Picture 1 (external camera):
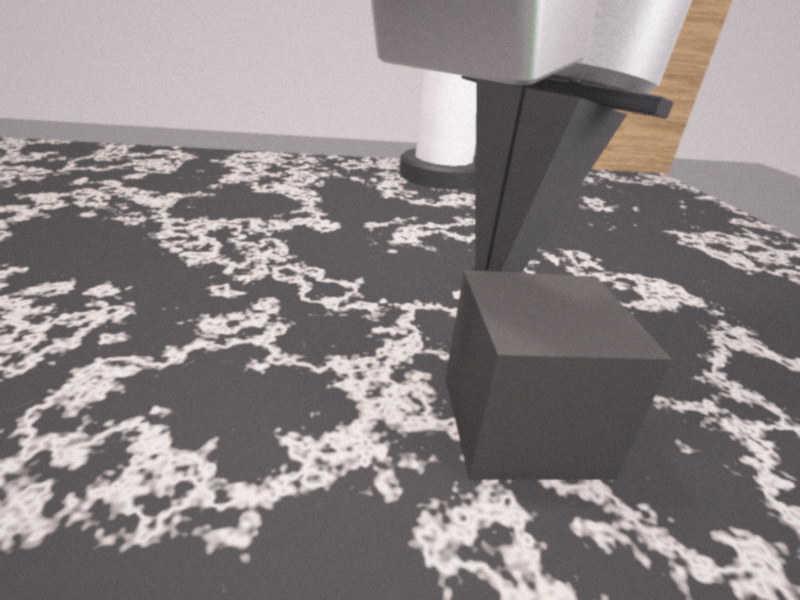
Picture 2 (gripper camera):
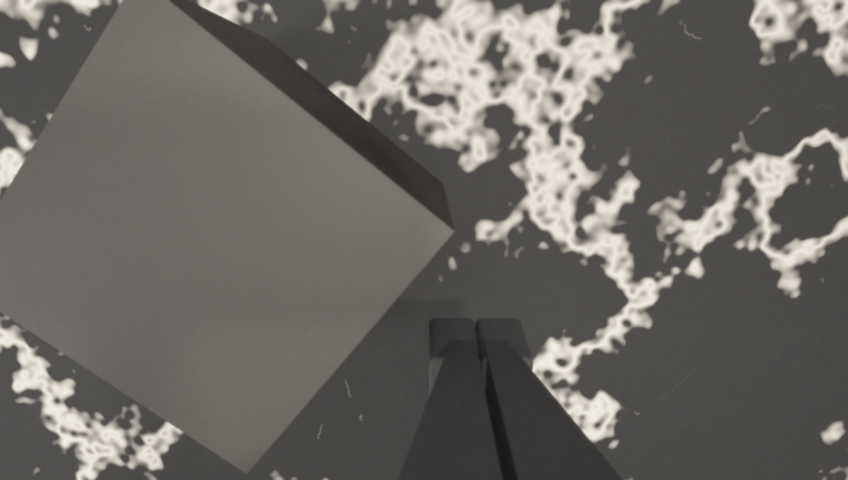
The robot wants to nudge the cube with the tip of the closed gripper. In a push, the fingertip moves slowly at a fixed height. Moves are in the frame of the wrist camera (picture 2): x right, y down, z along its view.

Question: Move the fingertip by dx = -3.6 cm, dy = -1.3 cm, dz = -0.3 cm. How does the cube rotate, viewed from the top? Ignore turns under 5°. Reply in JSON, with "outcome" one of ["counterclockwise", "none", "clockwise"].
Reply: {"outcome": "clockwise"}
